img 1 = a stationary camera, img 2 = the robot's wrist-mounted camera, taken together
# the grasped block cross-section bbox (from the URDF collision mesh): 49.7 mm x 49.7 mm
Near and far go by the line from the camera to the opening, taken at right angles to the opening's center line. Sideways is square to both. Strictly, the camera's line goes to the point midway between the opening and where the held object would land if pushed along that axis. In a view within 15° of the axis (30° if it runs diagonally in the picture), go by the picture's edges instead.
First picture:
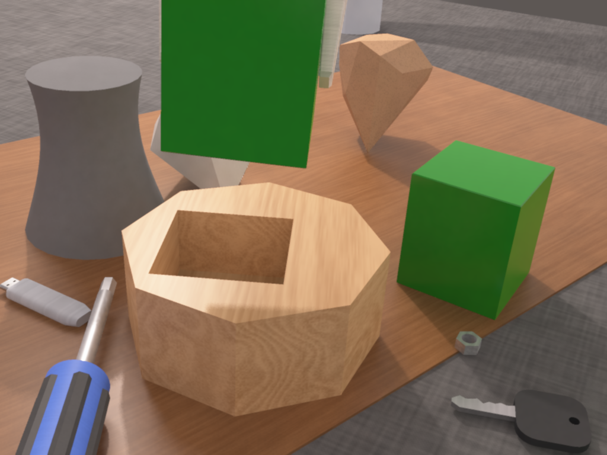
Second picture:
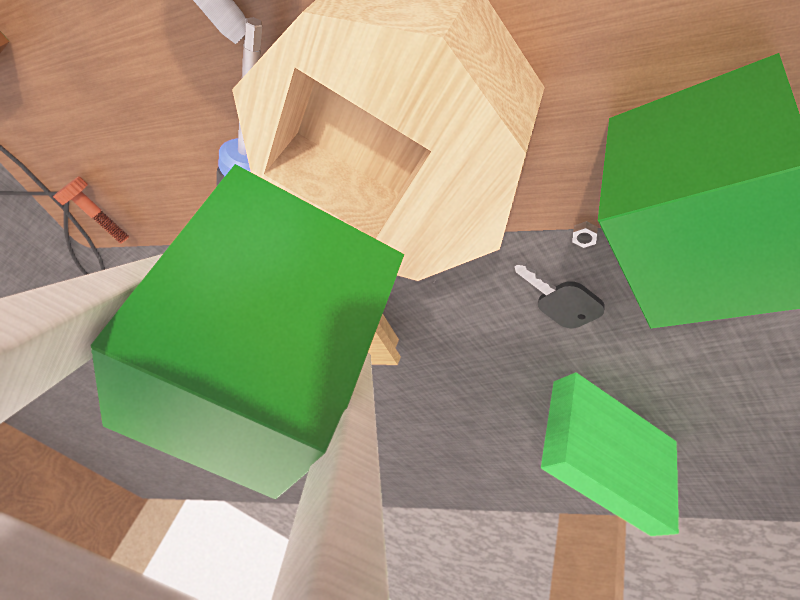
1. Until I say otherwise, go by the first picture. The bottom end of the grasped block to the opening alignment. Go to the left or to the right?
left

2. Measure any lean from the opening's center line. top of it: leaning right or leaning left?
right

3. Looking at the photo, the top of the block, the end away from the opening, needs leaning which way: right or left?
left

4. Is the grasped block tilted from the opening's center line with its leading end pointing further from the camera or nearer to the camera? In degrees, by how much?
0°

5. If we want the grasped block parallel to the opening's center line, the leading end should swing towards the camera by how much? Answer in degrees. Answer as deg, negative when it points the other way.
0
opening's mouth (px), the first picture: [226, 244]
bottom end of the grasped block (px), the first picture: [243, 133]
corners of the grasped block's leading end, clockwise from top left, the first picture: [189, 103], [313, 118], [306, 169], [160, 152]
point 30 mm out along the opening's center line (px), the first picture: [226, 176]
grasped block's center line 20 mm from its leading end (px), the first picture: [246, 81]
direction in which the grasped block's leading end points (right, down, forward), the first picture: [-0.10, 0.87, 0.48]
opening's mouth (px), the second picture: [340, 163]
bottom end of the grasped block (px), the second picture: [299, 260]
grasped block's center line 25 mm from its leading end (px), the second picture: [263, 325]
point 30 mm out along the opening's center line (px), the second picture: [304, 216]
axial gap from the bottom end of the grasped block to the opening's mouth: 47 mm
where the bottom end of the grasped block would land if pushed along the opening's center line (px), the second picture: [356, 170]
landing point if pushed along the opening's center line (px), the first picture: [241, 243]

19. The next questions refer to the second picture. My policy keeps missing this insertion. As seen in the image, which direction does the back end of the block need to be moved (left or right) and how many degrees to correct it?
Left, 3 degrees

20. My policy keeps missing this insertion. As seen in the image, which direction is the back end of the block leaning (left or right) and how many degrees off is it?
Right, 3 degrees
